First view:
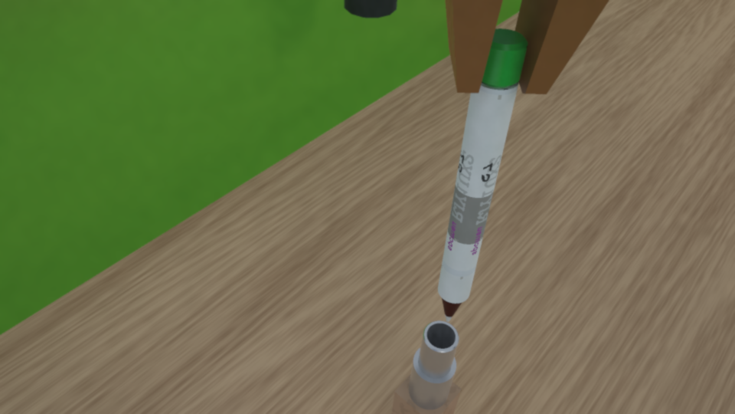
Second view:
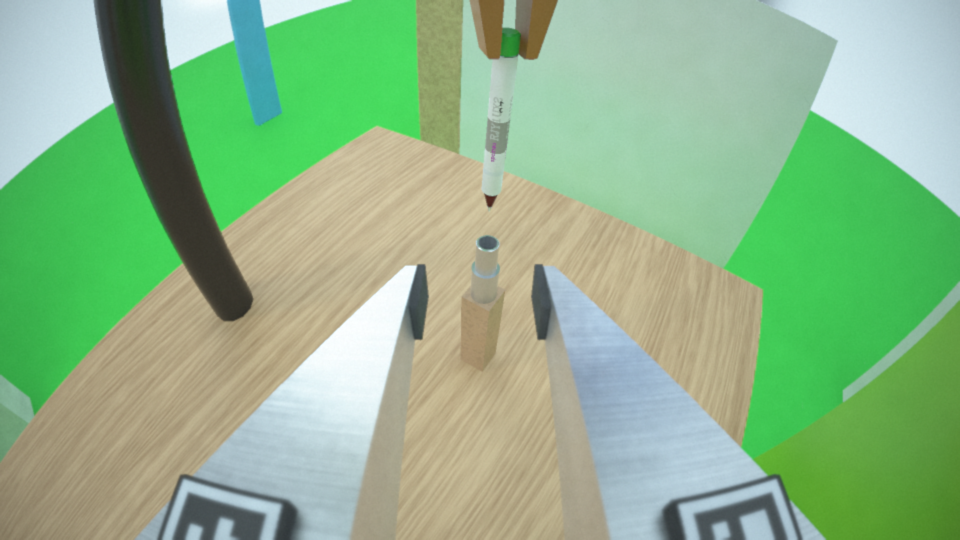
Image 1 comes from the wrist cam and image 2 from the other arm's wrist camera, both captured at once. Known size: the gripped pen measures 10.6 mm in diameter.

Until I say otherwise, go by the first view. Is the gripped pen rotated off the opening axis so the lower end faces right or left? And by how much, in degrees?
1.4 degrees right
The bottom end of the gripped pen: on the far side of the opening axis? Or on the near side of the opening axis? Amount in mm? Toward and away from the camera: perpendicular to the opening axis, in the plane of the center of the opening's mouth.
5 mm to the near side
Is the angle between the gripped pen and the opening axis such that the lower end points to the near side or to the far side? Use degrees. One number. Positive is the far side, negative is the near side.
-4.5
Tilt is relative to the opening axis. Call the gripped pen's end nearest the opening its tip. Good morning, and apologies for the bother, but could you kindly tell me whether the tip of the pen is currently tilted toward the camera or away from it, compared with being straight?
Toward
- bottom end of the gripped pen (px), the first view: (447, 320)
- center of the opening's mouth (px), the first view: (441, 335)
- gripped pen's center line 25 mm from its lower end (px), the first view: (457, 273)
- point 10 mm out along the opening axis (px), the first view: (444, 321)
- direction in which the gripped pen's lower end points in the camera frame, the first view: [-0.02, 0.75, 0.66]
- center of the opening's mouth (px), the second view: (487, 242)
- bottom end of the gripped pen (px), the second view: (489, 210)
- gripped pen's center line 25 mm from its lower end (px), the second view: (492, 176)
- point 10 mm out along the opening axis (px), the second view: (488, 230)
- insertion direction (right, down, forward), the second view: [-0.05, 0.66, 0.75]
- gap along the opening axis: 20 mm
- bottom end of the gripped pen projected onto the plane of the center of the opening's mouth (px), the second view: (487, 236)
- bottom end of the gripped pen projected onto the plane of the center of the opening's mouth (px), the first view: (440, 348)
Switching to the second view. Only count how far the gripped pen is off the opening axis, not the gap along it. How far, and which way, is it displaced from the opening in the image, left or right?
1 mm left
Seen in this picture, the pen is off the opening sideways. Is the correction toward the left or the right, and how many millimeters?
Toward the right, 1 mm
